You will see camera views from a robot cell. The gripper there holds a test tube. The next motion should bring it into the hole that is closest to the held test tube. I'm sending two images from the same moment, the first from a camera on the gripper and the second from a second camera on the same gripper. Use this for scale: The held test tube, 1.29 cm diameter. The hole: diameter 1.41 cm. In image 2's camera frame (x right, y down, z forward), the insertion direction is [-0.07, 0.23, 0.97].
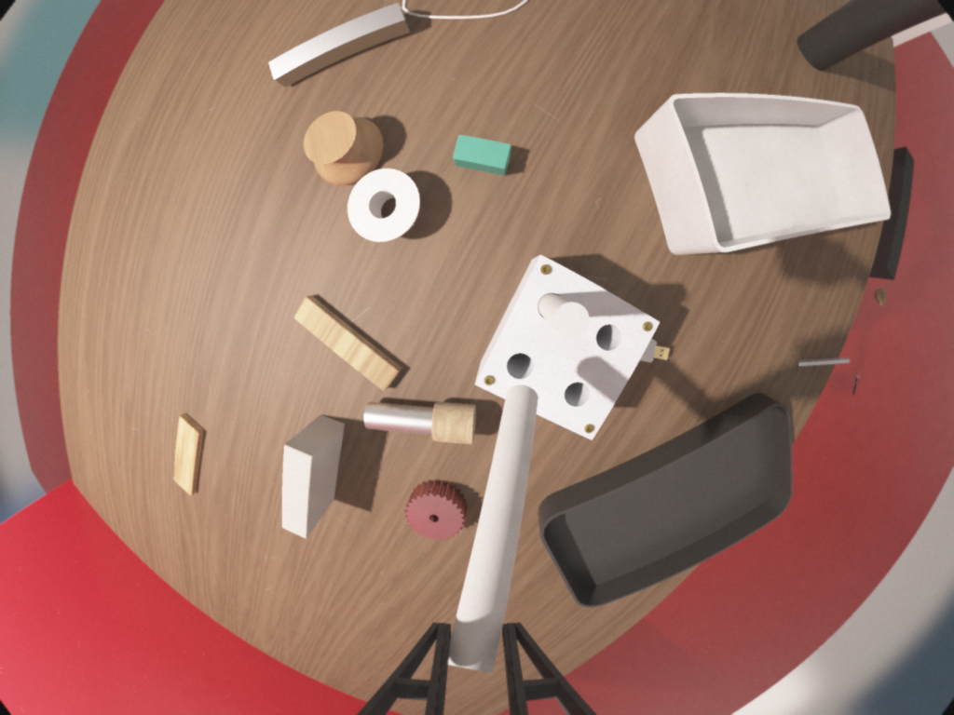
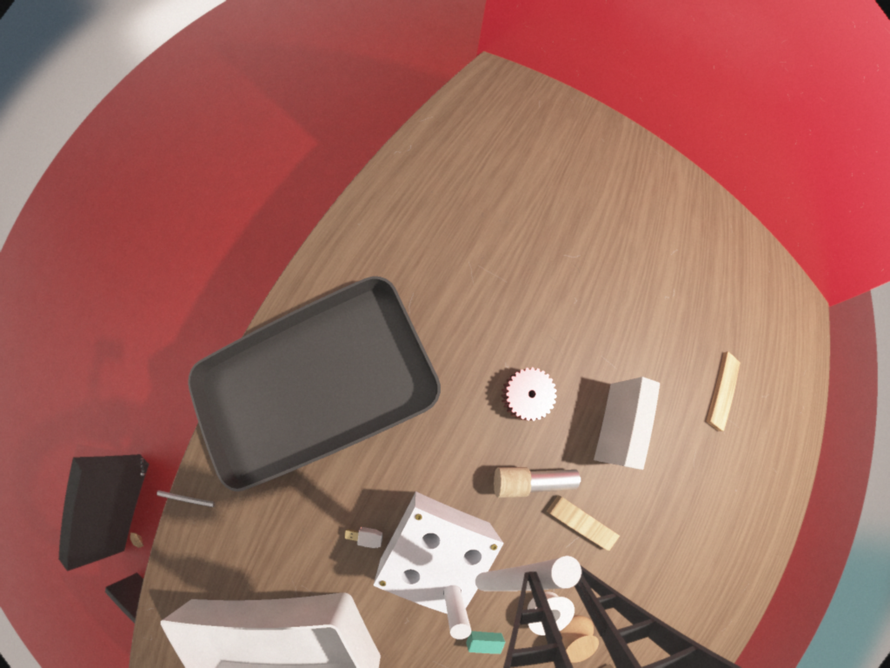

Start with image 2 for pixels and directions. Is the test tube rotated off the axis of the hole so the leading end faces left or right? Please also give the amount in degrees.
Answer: Left, 17°

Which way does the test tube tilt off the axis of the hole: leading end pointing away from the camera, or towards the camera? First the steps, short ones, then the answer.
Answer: Leading end at [484, 581]
50 mm back along its center line: [514, 579]
If it were straight, that would be at [501, 622]
The difference has a component of 29.0 px towards the camera
At about 1.49 px/mm, that's 29.0 / 1.49 = 19.5 mm
Its back end leans asin(19.5 / 50) = 23° that way, so its leading end points away from the camera
Final answer: Away

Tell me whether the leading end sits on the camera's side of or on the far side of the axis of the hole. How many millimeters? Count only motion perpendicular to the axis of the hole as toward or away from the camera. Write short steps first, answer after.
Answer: Image 2: leading end at [484, 581], hole at [472, 557]
Image 1: leading end at [522, 395], hole at [520, 366]
Let g be the gap along the axis, d the offset away from image 2's camera, and s the offset to the right in image 2
s ≈ 1.0 mm
In image 2 it looks 18.2 mm out along the axis: 0.43 g + 0.9 d = 18.2
In image 1 it looks 11.6 mm out along the axis: 0.25 g - 0.96 d + 0.14 s = 11.6
Solving: g = 43.6 mm, d = -0.6 mm
Final answer: Camera's side, 0.6 mm
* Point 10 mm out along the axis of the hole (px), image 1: [520, 371]
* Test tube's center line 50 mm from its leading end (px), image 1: [503, 507]
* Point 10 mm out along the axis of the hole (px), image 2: [474, 562]
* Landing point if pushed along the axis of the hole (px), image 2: [473, 556]
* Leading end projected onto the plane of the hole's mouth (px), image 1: [518, 367]

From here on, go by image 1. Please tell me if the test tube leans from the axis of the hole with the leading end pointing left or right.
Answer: Right

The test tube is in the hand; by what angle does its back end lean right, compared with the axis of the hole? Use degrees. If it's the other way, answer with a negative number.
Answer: -8

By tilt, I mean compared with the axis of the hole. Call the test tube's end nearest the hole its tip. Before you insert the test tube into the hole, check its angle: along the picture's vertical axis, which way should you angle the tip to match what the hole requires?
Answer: Down

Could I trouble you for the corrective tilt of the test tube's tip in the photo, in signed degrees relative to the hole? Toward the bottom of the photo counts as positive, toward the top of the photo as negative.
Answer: +28°
